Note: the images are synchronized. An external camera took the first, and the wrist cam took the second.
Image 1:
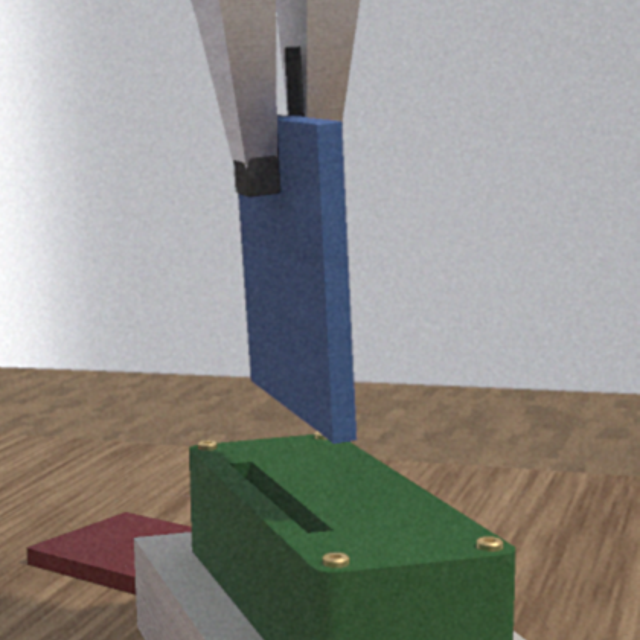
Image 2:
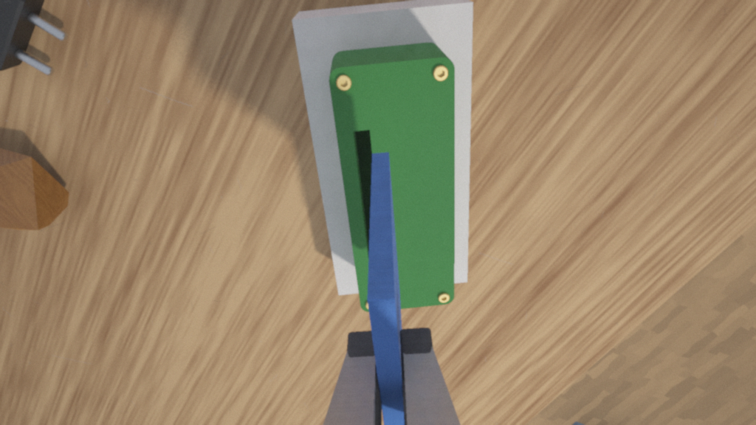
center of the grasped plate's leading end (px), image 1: (299, 408)
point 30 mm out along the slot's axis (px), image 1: (275, 380)
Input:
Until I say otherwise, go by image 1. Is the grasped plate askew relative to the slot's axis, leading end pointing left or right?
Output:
right
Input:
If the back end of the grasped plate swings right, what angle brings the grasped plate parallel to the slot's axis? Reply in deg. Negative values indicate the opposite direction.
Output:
3
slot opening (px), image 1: (277, 494)
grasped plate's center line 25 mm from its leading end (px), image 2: (388, 272)
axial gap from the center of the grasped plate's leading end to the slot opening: 22 mm
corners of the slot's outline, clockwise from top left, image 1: (229, 463), (251, 461), (334, 530), (307, 533)
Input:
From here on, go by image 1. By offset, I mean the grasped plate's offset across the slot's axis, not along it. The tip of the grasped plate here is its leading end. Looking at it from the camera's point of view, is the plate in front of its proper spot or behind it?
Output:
behind
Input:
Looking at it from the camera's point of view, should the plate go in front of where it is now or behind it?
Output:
front
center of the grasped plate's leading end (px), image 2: (387, 230)
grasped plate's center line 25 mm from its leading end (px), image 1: (293, 312)
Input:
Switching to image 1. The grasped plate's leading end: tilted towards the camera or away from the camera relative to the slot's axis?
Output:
away
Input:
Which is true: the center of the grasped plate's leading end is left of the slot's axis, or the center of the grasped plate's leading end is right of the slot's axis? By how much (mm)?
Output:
6 mm right
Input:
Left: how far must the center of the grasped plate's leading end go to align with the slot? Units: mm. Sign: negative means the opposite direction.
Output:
6
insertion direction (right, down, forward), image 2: [-0.06, -0.50, 0.86]
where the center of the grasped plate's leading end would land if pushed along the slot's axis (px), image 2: (383, 203)
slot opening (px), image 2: (369, 204)
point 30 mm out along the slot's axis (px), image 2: (372, 243)
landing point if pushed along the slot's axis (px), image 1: (299, 491)
